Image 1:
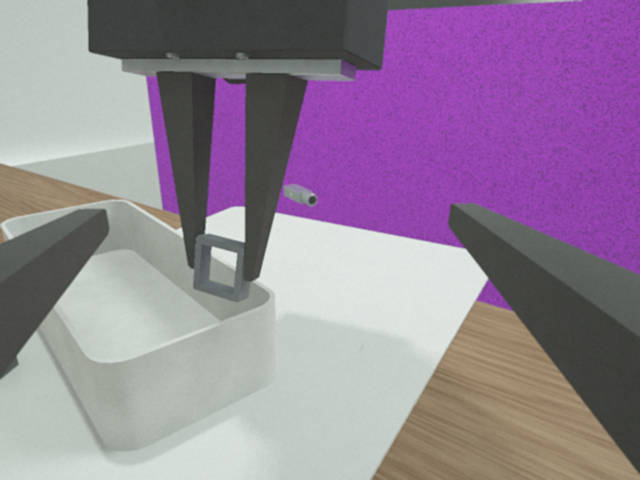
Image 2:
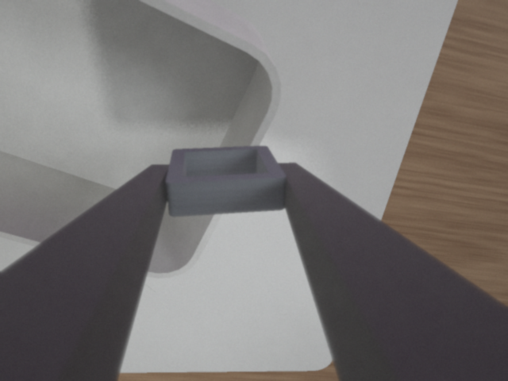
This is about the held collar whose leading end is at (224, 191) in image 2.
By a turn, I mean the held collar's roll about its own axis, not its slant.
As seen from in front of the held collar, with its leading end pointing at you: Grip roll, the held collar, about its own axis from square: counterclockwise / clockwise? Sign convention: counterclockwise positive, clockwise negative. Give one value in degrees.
-3.4
